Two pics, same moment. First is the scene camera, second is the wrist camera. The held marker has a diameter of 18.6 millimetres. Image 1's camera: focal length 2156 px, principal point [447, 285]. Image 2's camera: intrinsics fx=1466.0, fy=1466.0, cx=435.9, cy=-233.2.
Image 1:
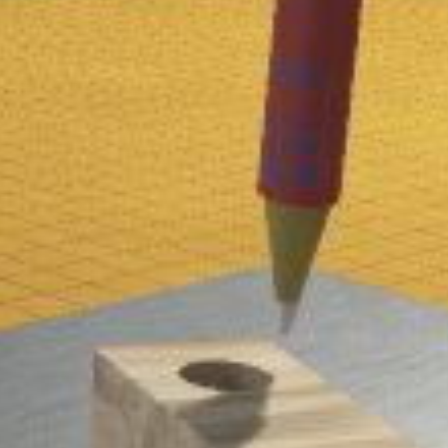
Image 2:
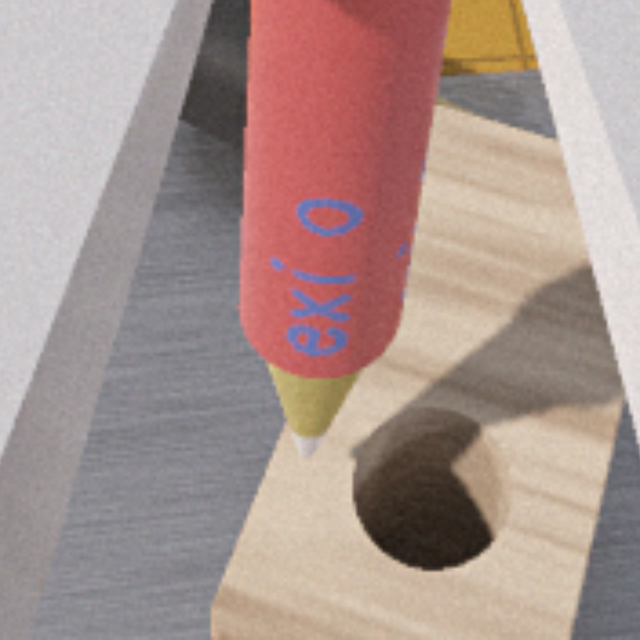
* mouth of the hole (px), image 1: [225, 375]
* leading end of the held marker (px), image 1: [284, 333]
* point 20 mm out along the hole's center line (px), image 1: [233, 288]
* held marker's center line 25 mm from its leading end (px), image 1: [295, 228]
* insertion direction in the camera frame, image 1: [-0.11, 0.96, 0.26]
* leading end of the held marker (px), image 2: [306, 450]
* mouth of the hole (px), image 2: [432, 485]
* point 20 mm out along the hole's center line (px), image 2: [441, 412]
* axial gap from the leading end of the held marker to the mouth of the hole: 7 mm
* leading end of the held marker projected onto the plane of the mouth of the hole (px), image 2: [306, 477]
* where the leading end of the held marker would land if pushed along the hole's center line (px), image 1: [281, 365]

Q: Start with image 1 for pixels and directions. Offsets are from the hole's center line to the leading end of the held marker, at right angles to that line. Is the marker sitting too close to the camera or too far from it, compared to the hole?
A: Too far

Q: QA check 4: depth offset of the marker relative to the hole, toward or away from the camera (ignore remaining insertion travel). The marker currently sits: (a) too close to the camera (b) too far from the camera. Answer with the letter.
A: b

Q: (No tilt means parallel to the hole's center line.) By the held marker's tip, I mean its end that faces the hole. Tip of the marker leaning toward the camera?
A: No

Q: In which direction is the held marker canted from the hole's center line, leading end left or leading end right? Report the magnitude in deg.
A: 0.4° left

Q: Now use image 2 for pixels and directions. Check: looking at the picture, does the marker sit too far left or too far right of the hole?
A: Too far left

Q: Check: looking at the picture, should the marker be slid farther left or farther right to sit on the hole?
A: Farther right
